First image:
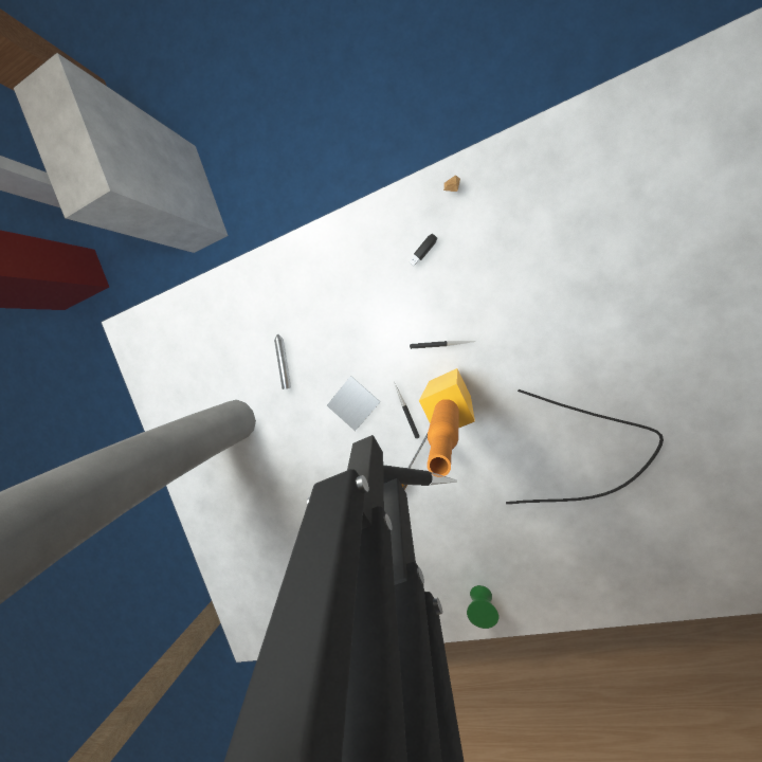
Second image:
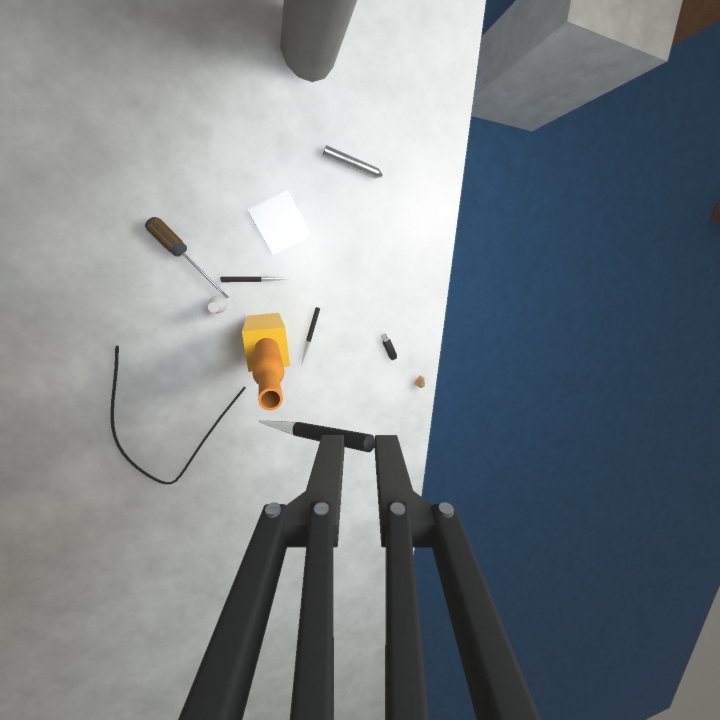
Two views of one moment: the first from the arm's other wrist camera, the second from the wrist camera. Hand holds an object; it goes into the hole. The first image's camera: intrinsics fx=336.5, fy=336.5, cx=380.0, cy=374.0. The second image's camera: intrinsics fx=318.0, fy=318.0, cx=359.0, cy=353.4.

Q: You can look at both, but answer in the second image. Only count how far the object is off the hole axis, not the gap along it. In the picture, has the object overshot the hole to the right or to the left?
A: It has overshot to the left.
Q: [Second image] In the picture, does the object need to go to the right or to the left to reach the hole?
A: It needs to go to the right.
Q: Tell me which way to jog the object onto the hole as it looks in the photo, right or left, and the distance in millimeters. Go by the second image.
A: Right, 7.3 millimeters
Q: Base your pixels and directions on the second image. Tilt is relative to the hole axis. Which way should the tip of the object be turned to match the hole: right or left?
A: Right
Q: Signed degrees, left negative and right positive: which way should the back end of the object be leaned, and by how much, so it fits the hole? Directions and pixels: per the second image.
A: -31°
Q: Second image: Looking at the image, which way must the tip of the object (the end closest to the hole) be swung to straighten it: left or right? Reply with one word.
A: right
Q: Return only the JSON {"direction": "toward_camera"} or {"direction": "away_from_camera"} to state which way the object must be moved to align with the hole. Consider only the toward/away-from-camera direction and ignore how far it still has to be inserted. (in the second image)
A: {"direction": "toward_camera"}
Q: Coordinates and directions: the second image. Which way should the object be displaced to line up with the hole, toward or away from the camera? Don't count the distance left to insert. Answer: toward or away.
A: toward
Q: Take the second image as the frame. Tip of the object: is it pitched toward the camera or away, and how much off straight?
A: Away, 16°
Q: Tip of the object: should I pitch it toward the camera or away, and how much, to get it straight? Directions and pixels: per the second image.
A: Toward, 16°
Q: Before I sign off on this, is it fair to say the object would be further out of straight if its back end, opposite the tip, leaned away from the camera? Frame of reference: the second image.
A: No
